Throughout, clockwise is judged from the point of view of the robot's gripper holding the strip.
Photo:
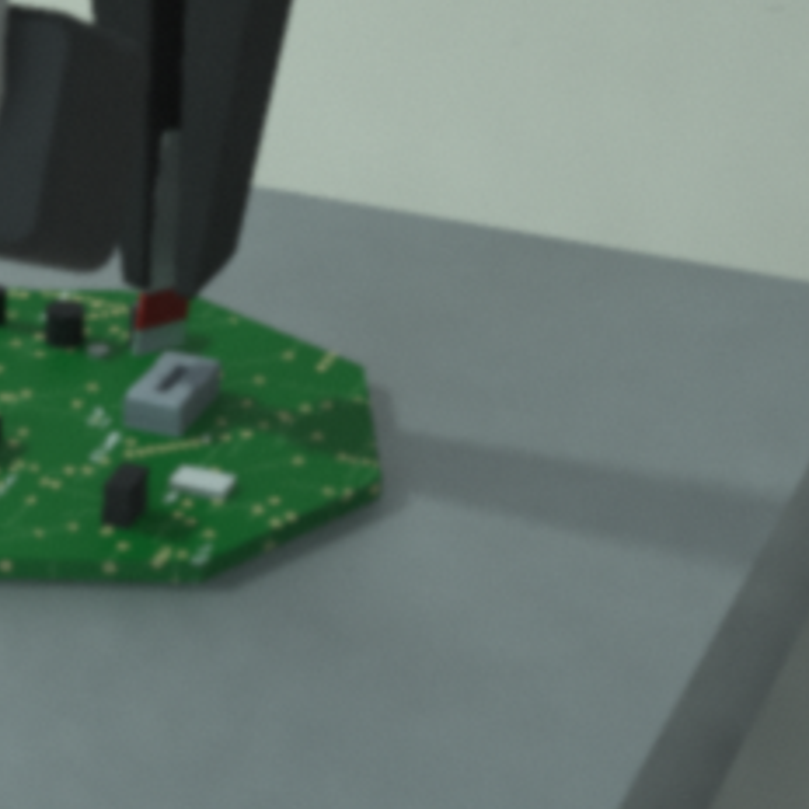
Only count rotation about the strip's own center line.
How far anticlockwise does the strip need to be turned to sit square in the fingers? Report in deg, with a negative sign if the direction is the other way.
30
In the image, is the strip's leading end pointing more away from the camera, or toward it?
Away
